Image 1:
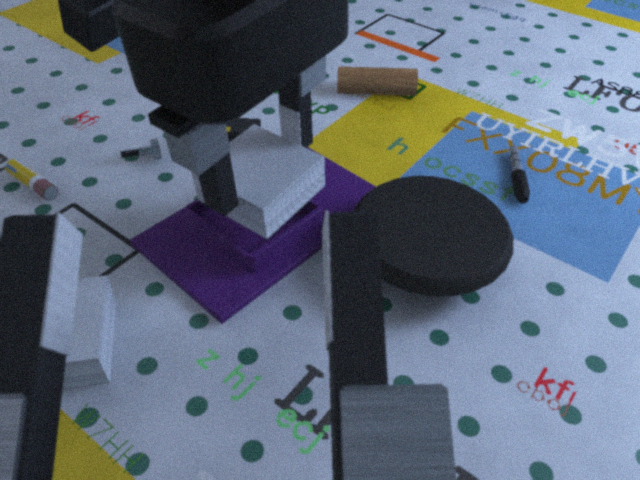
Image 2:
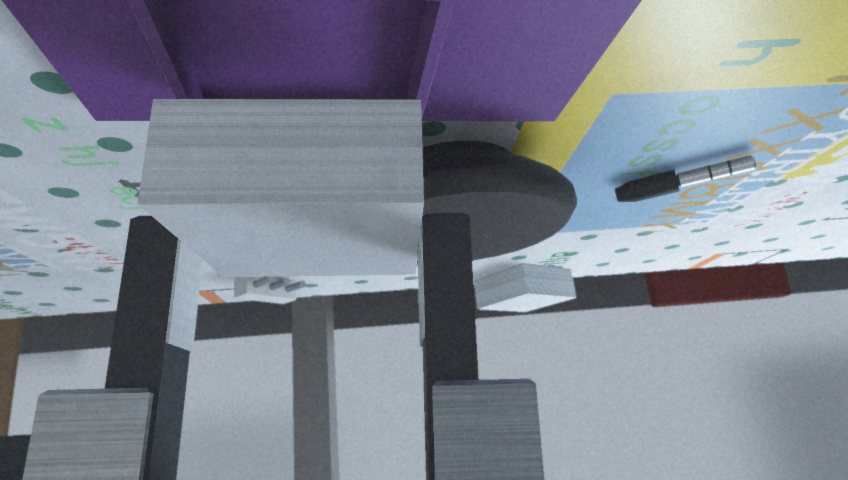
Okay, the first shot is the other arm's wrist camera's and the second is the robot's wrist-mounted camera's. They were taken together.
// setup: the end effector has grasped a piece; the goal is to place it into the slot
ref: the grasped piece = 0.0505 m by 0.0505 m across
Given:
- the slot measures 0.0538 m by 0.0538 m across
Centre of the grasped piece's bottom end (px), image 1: [262, 193]
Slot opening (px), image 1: [253, 207]
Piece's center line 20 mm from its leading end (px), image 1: [258, 165]
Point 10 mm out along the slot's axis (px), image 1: [252, 194]
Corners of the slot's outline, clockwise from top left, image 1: [188, 207], [256, 167], [318, 206], [250, 254]
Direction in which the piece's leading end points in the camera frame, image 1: [0.02, 0.67, 0.74]
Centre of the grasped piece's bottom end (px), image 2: [309, 159]
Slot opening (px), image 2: [304, 81]
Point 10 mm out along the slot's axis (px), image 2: [305, 120]
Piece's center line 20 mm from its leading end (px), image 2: [305, 240]
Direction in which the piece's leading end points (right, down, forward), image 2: [-0.03, -0.95, 0.32]
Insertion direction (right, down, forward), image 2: [-0.09, -0.95, 0.31]
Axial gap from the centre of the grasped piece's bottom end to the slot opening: 15.5 mm
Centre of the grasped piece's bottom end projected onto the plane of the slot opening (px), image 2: [307, 101]
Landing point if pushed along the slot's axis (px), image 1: [263, 213]

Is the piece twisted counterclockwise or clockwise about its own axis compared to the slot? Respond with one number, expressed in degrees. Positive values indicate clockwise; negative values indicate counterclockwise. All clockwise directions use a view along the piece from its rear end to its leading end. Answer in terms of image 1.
-6

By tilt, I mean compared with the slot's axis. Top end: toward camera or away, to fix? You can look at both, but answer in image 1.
away

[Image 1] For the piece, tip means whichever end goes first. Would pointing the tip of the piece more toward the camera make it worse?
No

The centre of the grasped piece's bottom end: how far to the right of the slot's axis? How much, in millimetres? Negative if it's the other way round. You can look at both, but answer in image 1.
5.5

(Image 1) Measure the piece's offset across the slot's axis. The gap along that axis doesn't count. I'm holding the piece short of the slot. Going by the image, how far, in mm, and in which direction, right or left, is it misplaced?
5.5 mm, right

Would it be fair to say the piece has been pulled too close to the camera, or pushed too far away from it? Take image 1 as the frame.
pulled

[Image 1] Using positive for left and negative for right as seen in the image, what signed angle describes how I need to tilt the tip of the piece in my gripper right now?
3°

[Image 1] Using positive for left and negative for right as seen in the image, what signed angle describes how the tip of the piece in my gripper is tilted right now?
-3°
